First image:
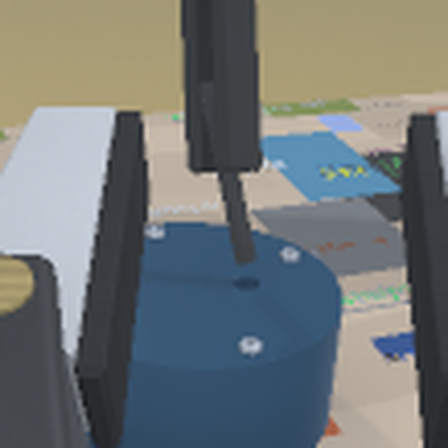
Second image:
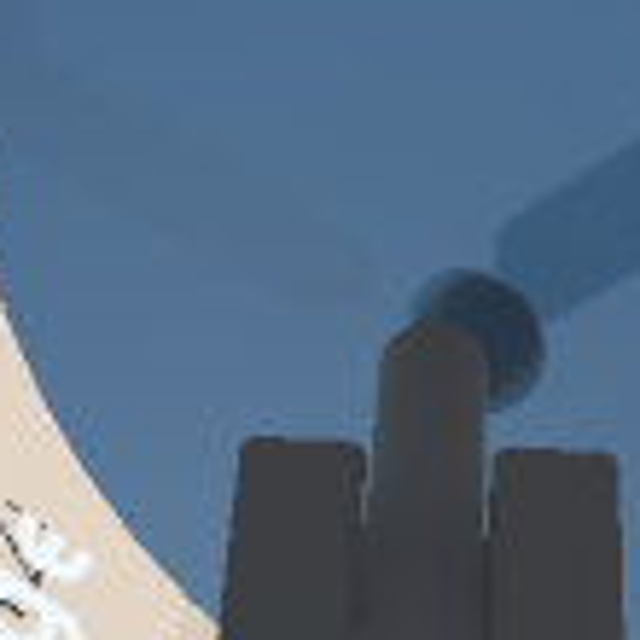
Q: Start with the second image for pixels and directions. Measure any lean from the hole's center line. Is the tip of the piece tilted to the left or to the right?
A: The tip is tilted to the left.
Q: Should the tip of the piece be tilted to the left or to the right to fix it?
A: The tip should be tilted to the right.
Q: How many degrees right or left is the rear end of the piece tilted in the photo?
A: 20° right.
